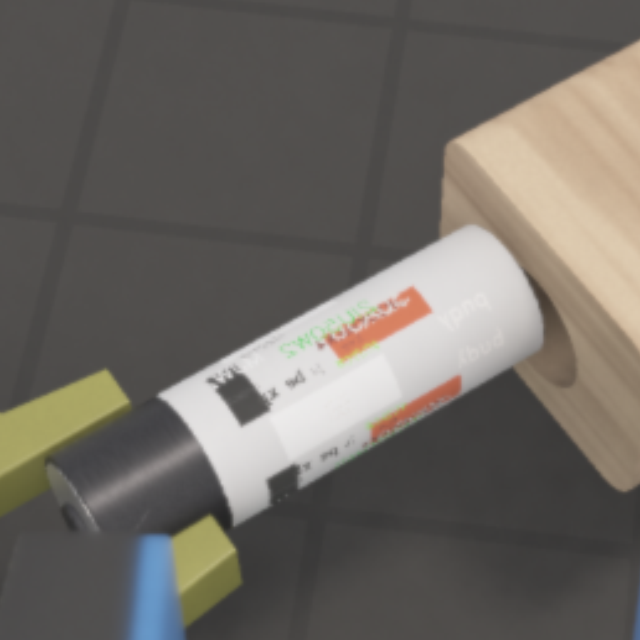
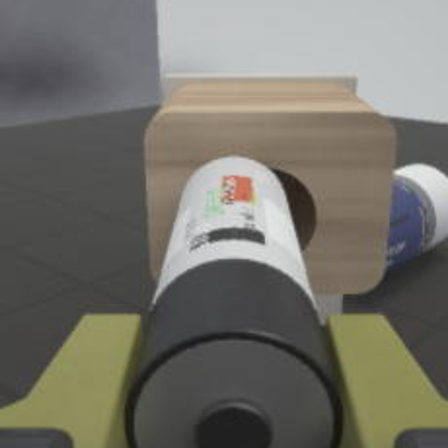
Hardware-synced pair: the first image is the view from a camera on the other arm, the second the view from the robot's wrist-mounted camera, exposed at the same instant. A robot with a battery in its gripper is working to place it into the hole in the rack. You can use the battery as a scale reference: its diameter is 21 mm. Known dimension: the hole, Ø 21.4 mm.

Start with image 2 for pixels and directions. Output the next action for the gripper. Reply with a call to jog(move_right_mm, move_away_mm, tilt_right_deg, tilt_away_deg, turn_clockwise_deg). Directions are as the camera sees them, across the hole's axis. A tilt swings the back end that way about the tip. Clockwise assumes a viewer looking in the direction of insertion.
jog(5.8, 3.2, 0, 0, 0)
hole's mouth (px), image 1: (532, 323)
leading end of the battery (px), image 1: (502, 288)
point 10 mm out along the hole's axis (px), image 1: (476, 355)
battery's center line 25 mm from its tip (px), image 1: (359, 368)
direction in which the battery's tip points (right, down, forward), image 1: [0.83, -0.47, 0.31]
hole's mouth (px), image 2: (263, 219)
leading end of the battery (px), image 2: (233, 208)
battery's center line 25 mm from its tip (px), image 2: (233, 254)
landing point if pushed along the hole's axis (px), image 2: (233, 206)
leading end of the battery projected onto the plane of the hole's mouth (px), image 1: (509, 284)
